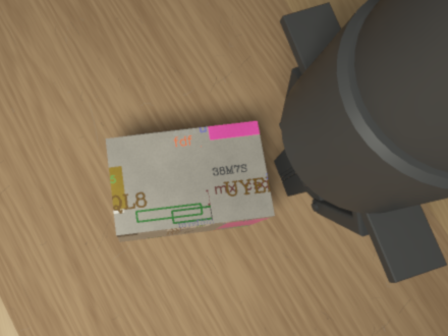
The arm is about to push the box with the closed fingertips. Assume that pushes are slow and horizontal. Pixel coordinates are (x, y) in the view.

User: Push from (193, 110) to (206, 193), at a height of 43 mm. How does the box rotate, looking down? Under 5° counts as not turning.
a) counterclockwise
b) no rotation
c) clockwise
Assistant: c
